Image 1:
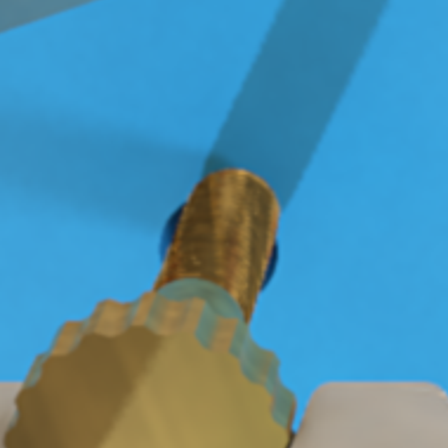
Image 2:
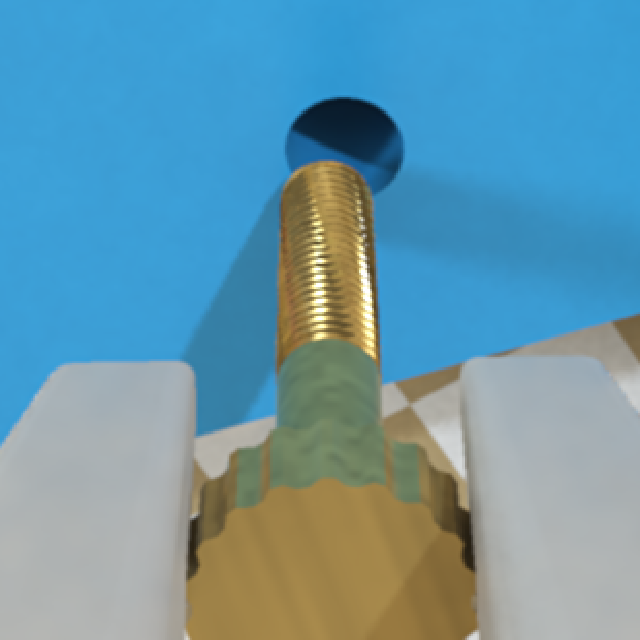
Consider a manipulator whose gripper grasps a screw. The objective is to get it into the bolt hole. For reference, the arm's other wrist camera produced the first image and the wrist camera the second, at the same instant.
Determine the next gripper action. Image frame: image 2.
Tilt the screw's back end 3° to the far side, pivoting on its tip. Shift the screw 0.9 mm right and 2.4 mm to the near side. Then push it straight in.
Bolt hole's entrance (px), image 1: (218, 250)
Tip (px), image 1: (233, 212)
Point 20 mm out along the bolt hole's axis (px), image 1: (185, 360)
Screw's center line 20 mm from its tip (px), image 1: (189, 338)
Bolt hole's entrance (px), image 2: (344, 149)
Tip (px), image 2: (326, 200)
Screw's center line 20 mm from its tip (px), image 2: (329, 403)
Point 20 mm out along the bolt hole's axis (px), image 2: (337, 363)
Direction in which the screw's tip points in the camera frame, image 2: [-0.01, -0.34, 0.94]
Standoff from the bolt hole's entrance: 1.1 mm
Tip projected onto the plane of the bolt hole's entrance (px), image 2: (326, 189)
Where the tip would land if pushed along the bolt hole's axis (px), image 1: (235, 206)
